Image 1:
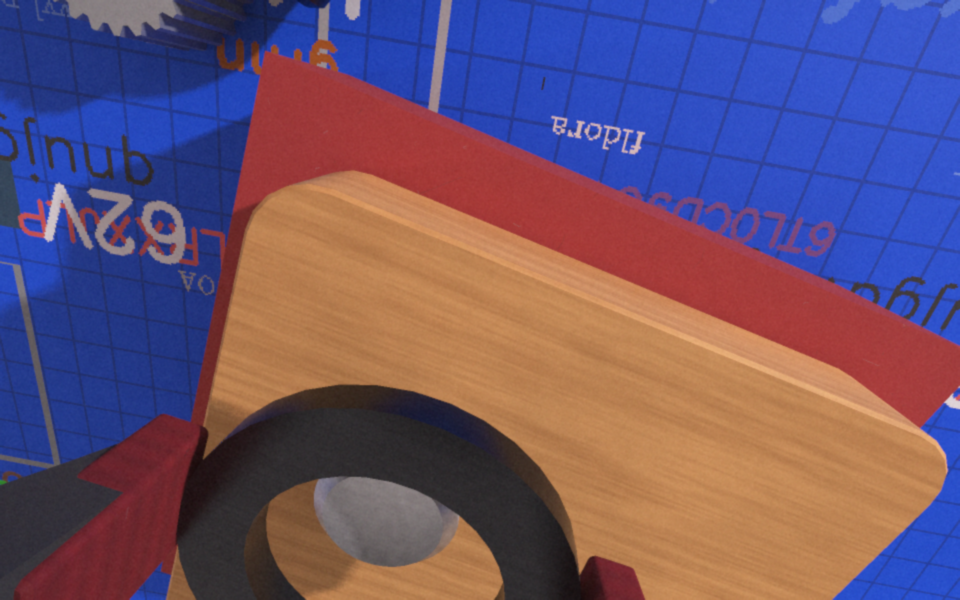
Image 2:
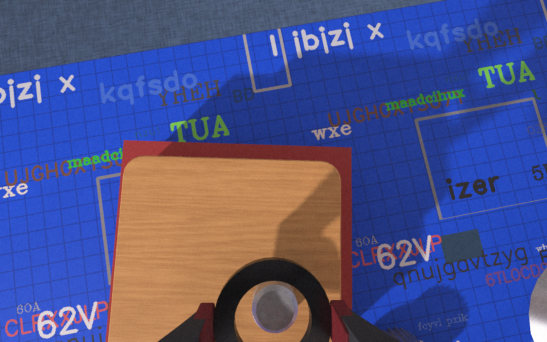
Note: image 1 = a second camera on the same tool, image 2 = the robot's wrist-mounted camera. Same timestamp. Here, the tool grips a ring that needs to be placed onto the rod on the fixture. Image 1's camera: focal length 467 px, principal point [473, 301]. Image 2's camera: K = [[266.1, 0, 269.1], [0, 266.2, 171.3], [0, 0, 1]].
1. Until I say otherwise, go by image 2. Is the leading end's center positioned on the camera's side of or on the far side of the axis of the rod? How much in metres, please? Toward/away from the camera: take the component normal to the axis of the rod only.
0.000 m
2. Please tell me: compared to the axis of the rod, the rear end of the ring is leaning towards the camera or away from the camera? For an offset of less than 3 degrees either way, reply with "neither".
neither
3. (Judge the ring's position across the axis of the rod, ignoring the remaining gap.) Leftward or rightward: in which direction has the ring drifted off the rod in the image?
Leftward
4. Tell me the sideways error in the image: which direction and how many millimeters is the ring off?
Left, 1 mm
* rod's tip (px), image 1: [382, 522]
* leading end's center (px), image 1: [383, 549]
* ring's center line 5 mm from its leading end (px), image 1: [371, 584]
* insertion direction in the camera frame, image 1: [0.08, -0.36, 0.93]
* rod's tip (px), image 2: [275, 310]
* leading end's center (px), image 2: [272, 315]
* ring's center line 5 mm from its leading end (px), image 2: [273, 321]
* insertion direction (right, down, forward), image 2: [-0.01, 0.11, 0.99]
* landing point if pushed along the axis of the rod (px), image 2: [272, 311]
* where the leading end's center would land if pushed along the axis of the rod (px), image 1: [391, 522]
